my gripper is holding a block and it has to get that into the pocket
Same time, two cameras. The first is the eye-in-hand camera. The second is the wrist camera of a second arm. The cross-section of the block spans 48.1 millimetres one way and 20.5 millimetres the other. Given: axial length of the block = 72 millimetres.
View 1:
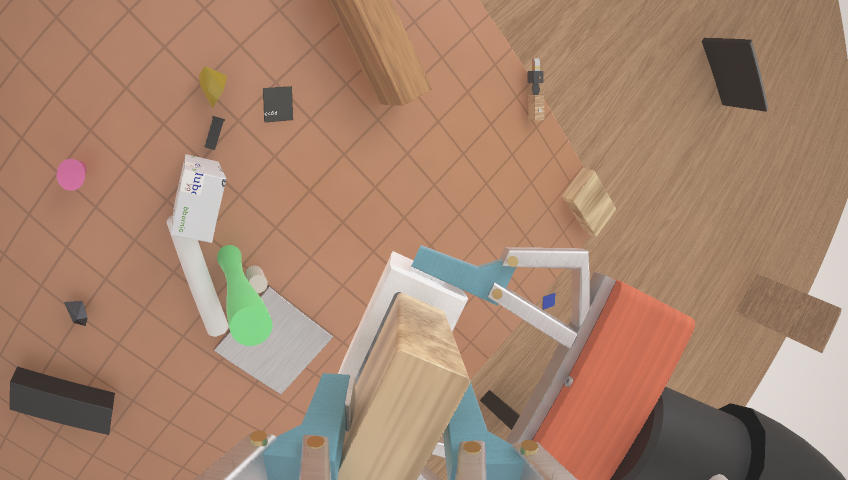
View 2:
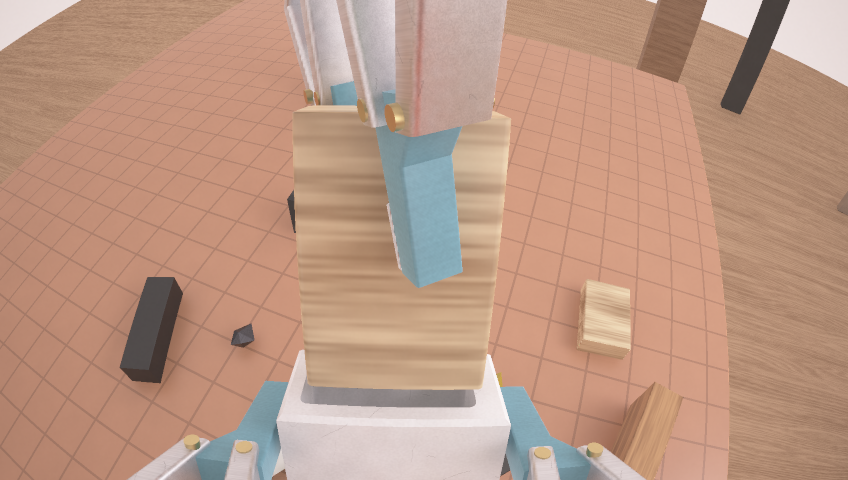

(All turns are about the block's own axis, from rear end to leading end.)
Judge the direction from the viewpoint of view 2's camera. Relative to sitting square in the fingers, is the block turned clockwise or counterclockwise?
clockwise

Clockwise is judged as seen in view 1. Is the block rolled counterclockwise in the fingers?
no

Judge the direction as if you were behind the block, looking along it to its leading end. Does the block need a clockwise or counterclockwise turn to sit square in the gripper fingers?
counterclockwise
